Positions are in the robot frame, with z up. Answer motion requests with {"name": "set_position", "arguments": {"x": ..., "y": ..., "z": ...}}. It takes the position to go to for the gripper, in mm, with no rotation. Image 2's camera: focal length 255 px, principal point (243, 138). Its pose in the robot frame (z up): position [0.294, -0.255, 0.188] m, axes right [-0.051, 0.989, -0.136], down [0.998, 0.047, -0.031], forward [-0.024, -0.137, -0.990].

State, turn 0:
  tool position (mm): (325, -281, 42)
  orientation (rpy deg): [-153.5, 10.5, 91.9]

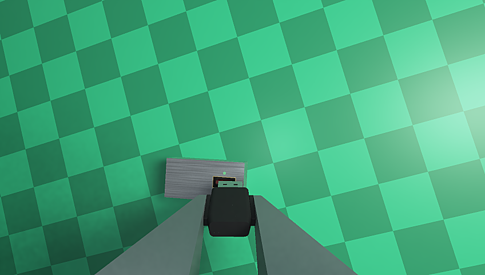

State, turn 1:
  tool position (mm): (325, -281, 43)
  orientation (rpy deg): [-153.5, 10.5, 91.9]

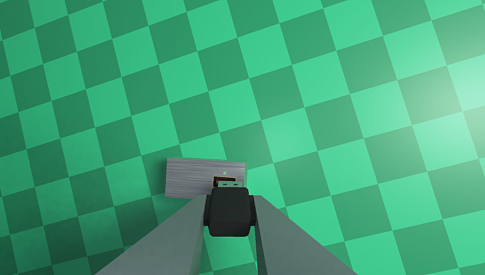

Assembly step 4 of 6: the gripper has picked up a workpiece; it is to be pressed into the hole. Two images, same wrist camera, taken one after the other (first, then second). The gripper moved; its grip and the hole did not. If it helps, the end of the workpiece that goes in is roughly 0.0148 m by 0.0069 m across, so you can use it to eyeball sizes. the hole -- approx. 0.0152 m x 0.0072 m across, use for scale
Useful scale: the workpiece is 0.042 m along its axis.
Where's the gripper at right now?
(325, -281, 43)
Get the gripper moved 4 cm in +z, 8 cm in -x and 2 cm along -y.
{"name": "set_position", "arguments": {"x": 245, "y": -301, "z": 83}}
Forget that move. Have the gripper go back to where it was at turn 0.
{"name": "set_position", "arguments": {"x": 325, "y": -281, "z": 42}}
